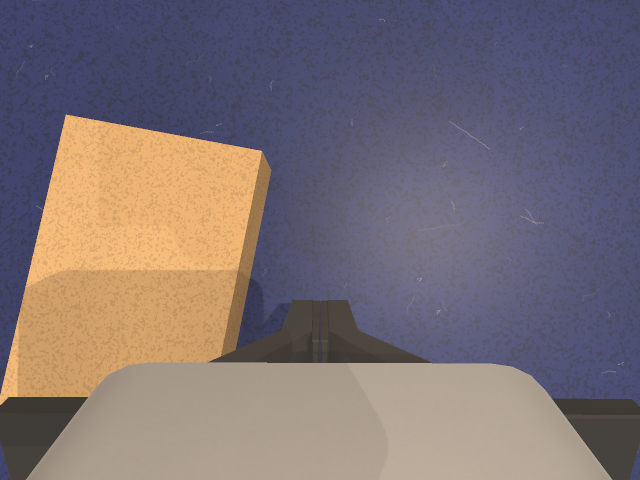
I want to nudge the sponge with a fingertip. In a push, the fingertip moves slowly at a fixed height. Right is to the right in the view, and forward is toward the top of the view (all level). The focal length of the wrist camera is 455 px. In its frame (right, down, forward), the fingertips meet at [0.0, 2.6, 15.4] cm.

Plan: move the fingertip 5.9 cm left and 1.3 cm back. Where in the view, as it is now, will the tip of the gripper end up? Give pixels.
[143, 353]

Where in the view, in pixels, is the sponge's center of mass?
[147, 283]

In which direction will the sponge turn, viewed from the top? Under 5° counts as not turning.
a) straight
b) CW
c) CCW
b

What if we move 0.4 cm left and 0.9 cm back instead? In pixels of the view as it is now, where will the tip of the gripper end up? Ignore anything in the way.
[307, 341]
